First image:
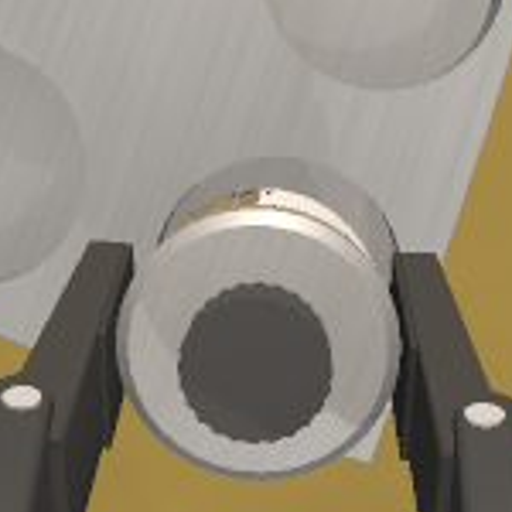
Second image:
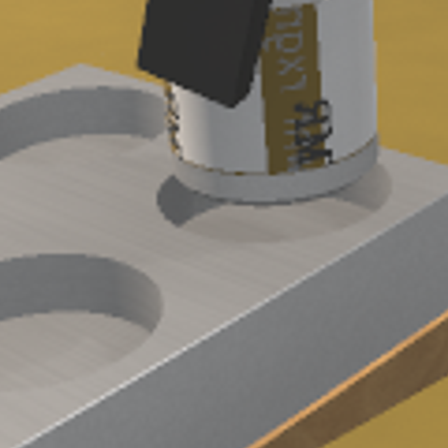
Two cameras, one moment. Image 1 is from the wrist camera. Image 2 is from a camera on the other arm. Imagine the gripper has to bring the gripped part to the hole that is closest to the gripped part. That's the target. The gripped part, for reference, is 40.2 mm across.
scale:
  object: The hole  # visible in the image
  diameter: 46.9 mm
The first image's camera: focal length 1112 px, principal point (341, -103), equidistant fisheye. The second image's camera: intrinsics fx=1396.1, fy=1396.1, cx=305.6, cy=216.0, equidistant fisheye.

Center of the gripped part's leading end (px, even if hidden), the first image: (264, 294)
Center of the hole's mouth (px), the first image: (277, 279)
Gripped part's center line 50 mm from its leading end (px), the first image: (257, 355)
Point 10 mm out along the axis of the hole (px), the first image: (276, 288)
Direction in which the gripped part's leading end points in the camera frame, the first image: [-0.05, 0.19, 0.98]
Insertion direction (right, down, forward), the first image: [-0.05, 0.18, 0.98]
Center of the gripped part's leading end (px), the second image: (275, 165)
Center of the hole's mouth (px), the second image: (274, 188)
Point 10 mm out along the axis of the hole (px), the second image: (270, 142)
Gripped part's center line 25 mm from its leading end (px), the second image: (266, 44)
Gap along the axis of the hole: 6.2 mm
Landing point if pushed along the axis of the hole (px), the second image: (277, 194)
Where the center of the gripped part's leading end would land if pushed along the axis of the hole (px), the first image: (264, 289)
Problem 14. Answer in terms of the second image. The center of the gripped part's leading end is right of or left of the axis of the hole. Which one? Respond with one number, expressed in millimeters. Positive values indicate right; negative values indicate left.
0.6
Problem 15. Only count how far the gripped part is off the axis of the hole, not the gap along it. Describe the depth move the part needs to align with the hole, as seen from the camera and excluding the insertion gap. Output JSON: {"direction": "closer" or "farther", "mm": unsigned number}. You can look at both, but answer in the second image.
{"direction": "farther", "mm": 2.8}
